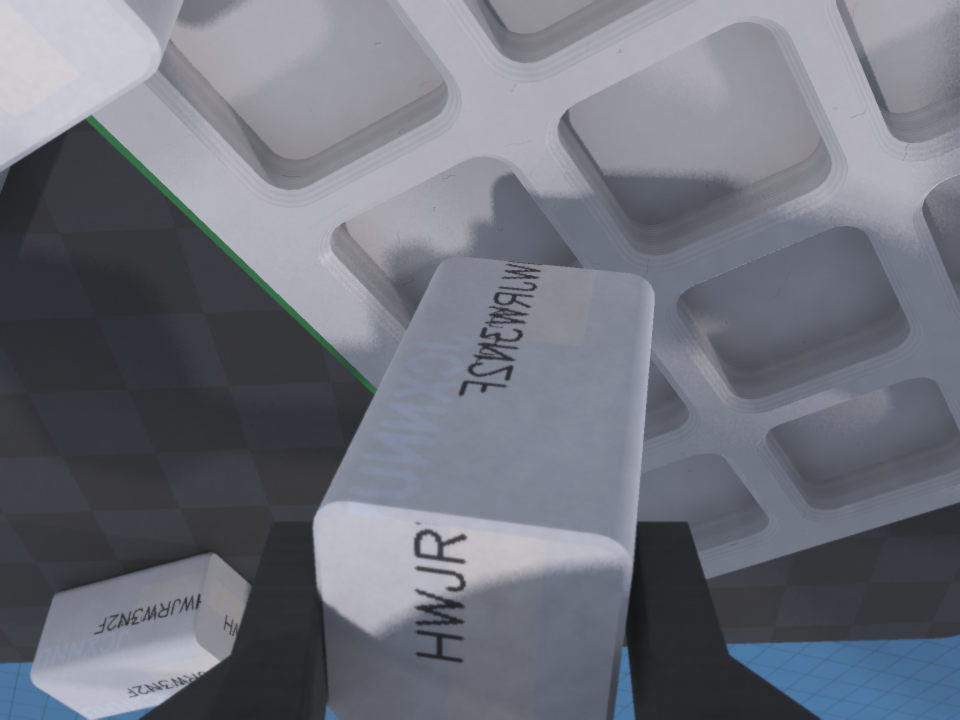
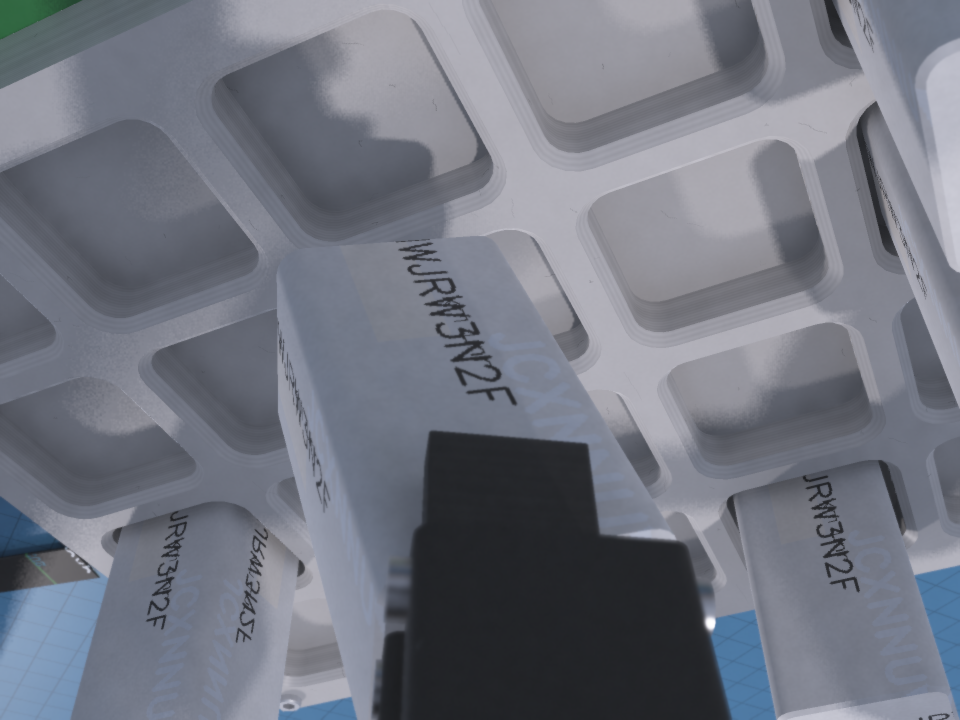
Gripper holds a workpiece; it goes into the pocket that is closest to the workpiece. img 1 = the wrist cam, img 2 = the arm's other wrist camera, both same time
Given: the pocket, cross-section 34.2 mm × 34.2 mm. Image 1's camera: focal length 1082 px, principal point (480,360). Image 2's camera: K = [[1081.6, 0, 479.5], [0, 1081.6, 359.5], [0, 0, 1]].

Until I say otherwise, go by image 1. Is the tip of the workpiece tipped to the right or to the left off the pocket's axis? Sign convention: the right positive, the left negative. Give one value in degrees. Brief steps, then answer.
Tip at (539,358)
50 mm back along its center line: (479,591)
If it were straight, that would be at (555,678)
The difference has a component of 76.4 px to the left
At about 9.1 px/mm, that's 76.4 / 9.1 = 8.4 mm
Its tail end leans asin(8.4 / 50) = 10° that way, so its tip points to the right
=> 10
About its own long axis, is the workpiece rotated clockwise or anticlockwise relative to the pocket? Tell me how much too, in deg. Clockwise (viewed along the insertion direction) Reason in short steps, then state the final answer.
Across its tip, its midline runs from (440,347) to (640,369)
Matched to the pocket, that would run from (454,394) to (630,320)
So it's rolled about 32° clockwise
=> Clockwise, 32 degrees
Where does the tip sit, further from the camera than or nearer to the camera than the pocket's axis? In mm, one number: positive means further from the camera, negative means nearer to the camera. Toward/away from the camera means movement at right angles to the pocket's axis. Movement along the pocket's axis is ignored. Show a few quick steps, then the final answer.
Image 1: tip at (539,358), pocket at (459,269)
Image 2: tip at (385,332), pocket at (355,144)
Let g be the gap along the axis, d the offset away from image 1's camera, and s the offset to the right in image 1
s ≈ 12.2 mm
In image 1 it looks 12.7 mm out along the axis: 0.67 g + 0.74 d - 0.04 s = 12.7
In image 2 it looks 7.8 mm across the axis (right is positive): -1.0 d + 0.08 s = 7.8
Solving: g = 27.2 mm, d = -6.8 mm
=> -6.8
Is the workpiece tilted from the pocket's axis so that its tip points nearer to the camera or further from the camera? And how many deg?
Further, 17 degrees
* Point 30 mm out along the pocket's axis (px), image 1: (457,405)
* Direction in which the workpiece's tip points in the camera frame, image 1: [0.17, -0.49, 0.85]
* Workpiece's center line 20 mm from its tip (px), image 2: (423,422)
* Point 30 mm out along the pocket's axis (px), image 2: (337,279)
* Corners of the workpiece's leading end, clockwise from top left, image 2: (281,251), (494,236), (473,401), (282,424)
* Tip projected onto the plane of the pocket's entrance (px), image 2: (396,211)
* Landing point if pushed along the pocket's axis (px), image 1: (533,237)
